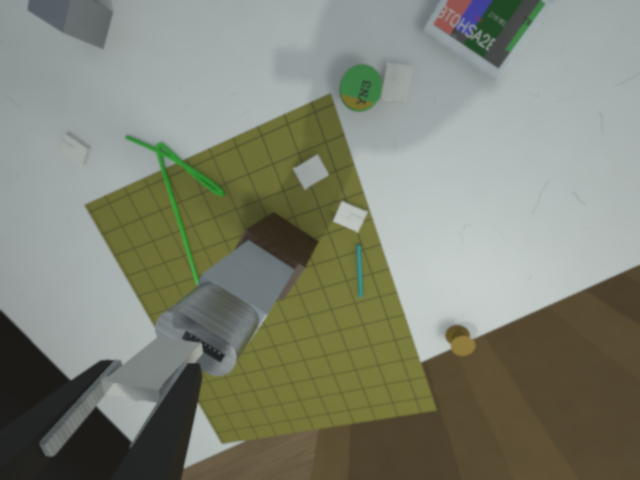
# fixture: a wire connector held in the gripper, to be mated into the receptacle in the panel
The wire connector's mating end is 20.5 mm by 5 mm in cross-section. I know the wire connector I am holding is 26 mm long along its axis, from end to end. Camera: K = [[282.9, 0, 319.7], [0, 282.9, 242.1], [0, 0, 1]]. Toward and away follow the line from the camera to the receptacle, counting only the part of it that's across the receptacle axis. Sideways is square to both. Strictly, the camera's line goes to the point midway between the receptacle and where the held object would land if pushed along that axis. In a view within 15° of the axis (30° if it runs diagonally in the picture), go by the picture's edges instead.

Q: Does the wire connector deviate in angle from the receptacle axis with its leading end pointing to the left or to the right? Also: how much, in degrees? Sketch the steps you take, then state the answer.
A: Leading end at [180, 344]
20 mm back along its center line: [143, 379]
If it were straight, that would be at [145, 380]
The difference has a component of 2.3 px to the left
At about 2.87 px/mm, that's 2.3 / 2.87 = 0.8 mm
Its rear end leans asin(0.8 / 20) = 2° that way, so its leading end points to the right
So: 2° right
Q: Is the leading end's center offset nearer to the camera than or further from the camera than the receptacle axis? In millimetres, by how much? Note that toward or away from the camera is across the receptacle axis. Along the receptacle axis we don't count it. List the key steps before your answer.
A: Leading end at [180, 344], receptacle at [203, 346]
Gap along the axis ≈ 8.3 mm
Pushed straight in, it lands at [191, 333]
Its miss has a component of 3.1 px nearer to the camera
Scale that way ≈ 1.73 px/mm
Offset = 3.1 / 1.73 = 1.8 mm
So: 1.8 mm nearer
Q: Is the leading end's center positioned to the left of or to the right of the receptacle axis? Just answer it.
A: Left
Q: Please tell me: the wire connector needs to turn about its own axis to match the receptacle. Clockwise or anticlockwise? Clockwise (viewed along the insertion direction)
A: Clockwise
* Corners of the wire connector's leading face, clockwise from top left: [157, 336], [202, 342], [203, 352], [159, 346]
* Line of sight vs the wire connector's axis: 49°
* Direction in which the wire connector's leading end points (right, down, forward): [0.18, -0.27, 0.95]
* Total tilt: 2°
